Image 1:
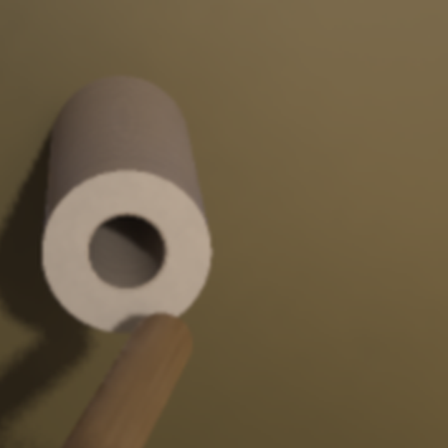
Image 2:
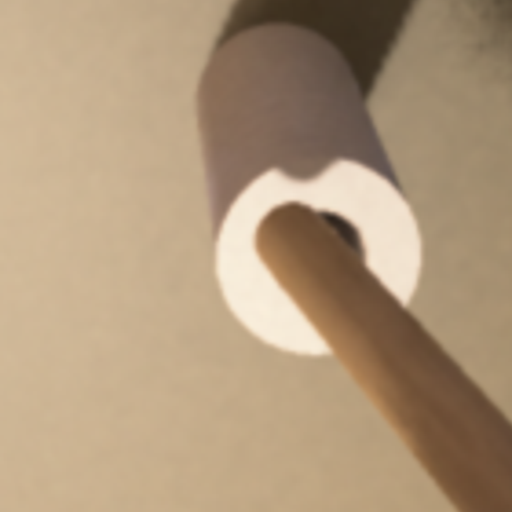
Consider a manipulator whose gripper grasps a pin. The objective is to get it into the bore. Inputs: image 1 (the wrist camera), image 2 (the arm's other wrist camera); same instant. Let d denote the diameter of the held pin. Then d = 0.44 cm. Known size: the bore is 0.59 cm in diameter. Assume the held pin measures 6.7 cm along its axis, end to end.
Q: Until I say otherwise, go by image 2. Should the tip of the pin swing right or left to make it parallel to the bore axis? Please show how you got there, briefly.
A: Tip at x=290, y=237
30 mm back along its center line: x=472, y=452
If it were straight, that would be at x=342, y=452
The difference has a component of 126.6 px right
At about 22.22 px/mm, that's 126.6 / 22.22 = 5.7 mm
Its rear end leans asin(5.7 / 30) = 11° that way, so its tip points left
=> Right

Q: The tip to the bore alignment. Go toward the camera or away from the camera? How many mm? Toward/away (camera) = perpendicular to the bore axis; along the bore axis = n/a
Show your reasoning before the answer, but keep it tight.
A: Image 2: tip at x=290, y=237, bore at x=319, y=256
Image 1: tip at x=162, y=341, bore at x=126, y=252
Let g be the gap along the axis, d the offset away from image 2's camera, and s the offset to the right in image 2
s ≈ -1.4 mm
In image 2 it looks -1.5 mm out along the axis: 0.34 g + 0.94 d + 0.01 s = -1.5
In image 1 it looks 6.5 mm out along the axis: 0.28 g - 0.95 d + 0.17 s = 6.5
Solving: g = 8.4 mm, d = -4.6 mm
=> 4.6 mm away

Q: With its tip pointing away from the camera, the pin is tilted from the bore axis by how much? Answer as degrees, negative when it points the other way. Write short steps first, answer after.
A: Tip at x=290, y=237
30 mm back along its center line: x=472, y=452
If it were straight, that would be at x=342, y=452
The difference has a component of 38.5 px away from the camera
At about 20.88 px/mm, that's 38.5 / 20.88 = 1.8 mm
Its rear end leans asin(1.8 / 30) = 3° that way, so its tip points toward the camera
=> -3
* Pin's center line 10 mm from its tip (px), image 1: x=137, y=386
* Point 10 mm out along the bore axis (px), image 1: x=129, y=291
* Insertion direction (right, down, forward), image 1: [-0.01, -0.21, 0.98]
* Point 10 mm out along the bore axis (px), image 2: x=334, y=313
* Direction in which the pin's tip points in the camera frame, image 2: [-0.25, -0.17, 0.95]
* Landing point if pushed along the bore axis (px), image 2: x=279, y=193
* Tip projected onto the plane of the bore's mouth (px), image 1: x=158, y=305

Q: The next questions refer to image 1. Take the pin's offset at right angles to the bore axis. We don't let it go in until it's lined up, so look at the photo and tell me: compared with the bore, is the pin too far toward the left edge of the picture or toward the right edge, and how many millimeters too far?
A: Toward the right edge, 2.1 mm

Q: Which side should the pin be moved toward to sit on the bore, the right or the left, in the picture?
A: left
